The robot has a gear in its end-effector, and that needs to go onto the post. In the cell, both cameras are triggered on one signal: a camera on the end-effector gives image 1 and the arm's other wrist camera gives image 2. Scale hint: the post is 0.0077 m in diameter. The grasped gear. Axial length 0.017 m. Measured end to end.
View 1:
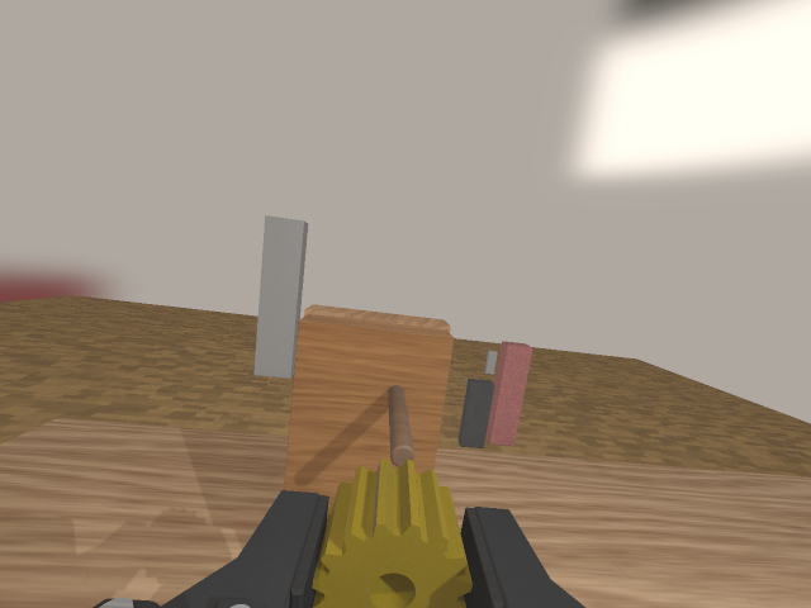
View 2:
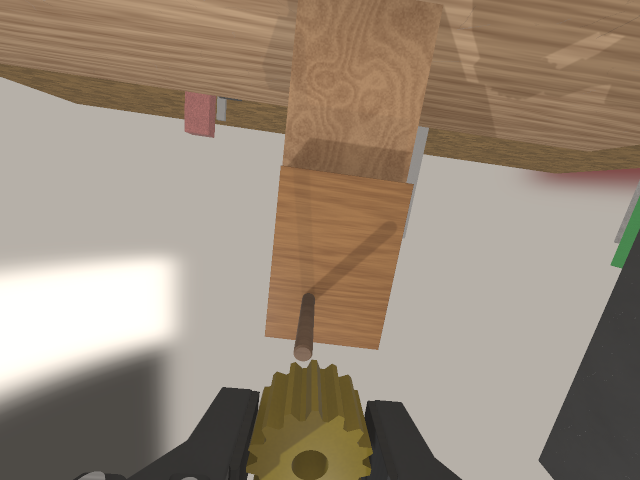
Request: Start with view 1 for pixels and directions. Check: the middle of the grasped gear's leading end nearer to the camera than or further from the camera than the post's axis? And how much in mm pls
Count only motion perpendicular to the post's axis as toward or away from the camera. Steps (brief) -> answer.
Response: View 1: leading end at (392, 513), post at (402, 457)
View 2: leading end at (310, 403), post at (302, 354)
Let g be the gap along the axis, d the offset away from view 1's camera, and s the offset to the right in view 1
s ≈ -3.8 mm
In view 1 it looks 11.7 mm out along the axis: 0.58 g + 0.81 d + 0.03 s = 11.7
In view 2 it looks 13.3 mm out along the axis: 0.63 g - 0.77 d + 0.12 s = 13.3
Solving: g = 21.2 mm, d = -0.6 mm
Answer: Nearer, 0.6 mm
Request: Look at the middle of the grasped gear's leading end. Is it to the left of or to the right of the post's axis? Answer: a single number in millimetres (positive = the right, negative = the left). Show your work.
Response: Leading end at (392, 513), post at (402, 457)
Gap along the axis ≈ 21.1 mm
Pushed straight on, it lands at (390, 456)
Its miss has a component of 12.0 px to the left
Scale that way ≈ 3.18 px/mm
Offset = 12.0 / 3.18 = 3.8 mm
Answer: -3.8
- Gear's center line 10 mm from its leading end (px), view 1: (392, 555)
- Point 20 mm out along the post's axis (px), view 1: (407, 510)
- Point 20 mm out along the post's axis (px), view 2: (298, 399)
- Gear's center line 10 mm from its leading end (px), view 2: (310, 436)
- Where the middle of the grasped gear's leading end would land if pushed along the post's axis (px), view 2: (312, 355)
